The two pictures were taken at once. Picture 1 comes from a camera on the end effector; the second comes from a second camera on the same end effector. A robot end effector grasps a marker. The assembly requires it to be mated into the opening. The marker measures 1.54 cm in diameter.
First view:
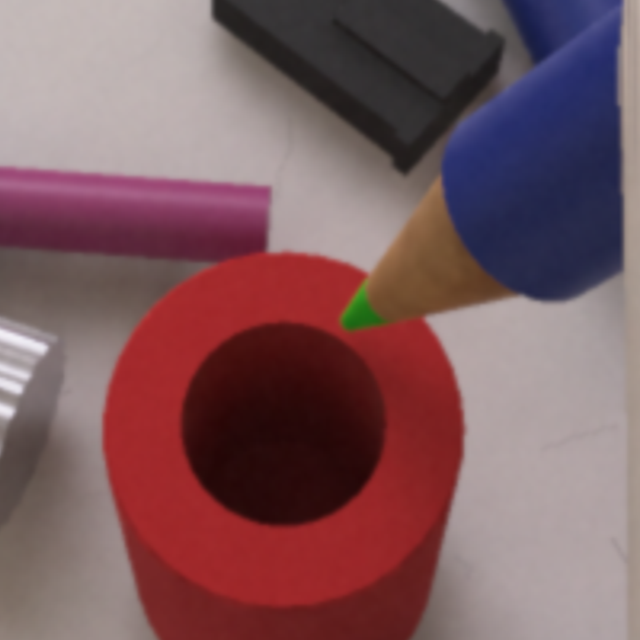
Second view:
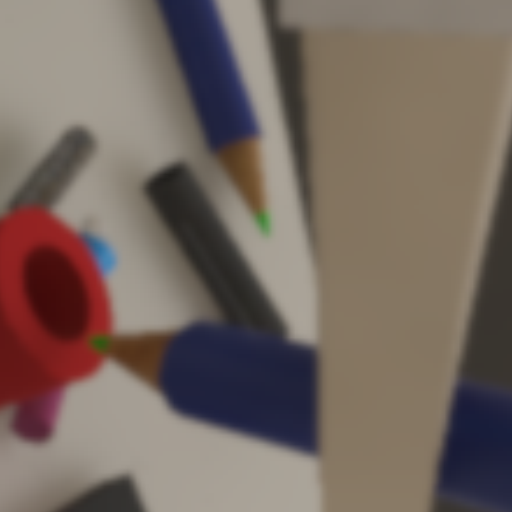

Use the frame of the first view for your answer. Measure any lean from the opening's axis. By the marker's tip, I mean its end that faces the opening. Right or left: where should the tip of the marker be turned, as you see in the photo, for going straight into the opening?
right
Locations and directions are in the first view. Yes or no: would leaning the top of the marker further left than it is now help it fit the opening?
yes
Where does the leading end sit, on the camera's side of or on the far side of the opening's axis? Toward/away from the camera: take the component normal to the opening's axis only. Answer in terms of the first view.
far side
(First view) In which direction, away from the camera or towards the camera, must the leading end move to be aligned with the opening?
towards
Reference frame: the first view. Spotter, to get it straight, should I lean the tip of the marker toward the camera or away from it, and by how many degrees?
Away from the camera, 4°
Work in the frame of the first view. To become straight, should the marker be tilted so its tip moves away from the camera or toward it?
It should be tilted so its tip moves away from the camera.
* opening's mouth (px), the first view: (283, 421)
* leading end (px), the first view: (348, 322)
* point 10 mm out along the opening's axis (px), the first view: (283, 380)
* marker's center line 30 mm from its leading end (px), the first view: (562, 180)
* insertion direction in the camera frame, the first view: [0.00, 0.56, 0.83]
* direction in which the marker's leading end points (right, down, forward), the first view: [-0.50, 0.52, 0.70]
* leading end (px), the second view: (92, 341)
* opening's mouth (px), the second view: (57, 292)
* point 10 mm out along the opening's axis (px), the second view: (105, 274)
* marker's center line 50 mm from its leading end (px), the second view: (314, 400)
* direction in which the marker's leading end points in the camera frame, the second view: [-0.74, -0.18, 0.65]
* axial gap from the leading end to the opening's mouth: 2.1 mm
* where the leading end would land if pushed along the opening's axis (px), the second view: (81, 344)
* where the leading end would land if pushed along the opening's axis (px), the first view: (347, 331)
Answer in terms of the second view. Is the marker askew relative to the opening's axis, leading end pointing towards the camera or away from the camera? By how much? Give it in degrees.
away, 22 degrees
